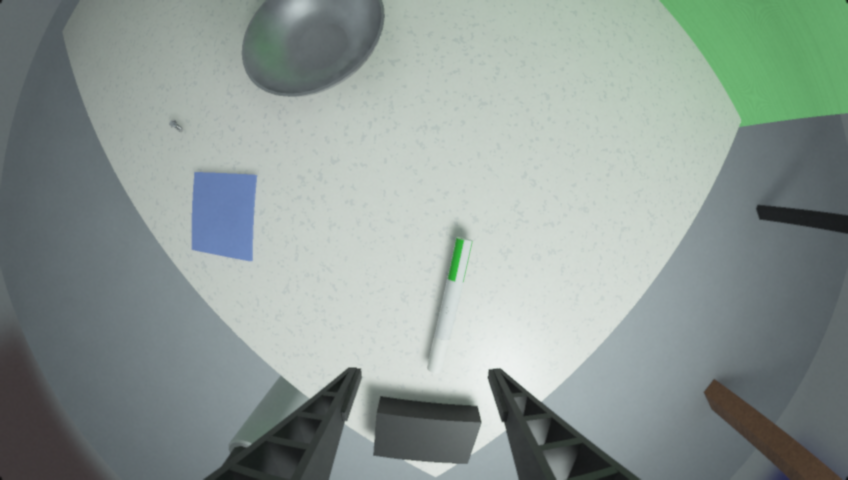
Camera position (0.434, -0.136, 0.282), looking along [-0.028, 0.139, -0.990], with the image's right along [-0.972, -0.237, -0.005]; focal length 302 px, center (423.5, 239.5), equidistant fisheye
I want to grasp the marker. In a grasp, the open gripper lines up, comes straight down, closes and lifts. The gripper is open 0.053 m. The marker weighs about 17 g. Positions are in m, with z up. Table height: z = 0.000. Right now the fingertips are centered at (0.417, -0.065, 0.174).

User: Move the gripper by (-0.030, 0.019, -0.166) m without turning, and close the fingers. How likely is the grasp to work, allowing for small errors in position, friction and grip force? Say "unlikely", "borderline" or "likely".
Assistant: borderline

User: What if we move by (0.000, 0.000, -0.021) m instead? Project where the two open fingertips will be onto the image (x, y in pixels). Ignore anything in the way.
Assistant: (370, 349) and (479, 350)

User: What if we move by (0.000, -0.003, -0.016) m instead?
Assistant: (369, 348) and (483, 349)
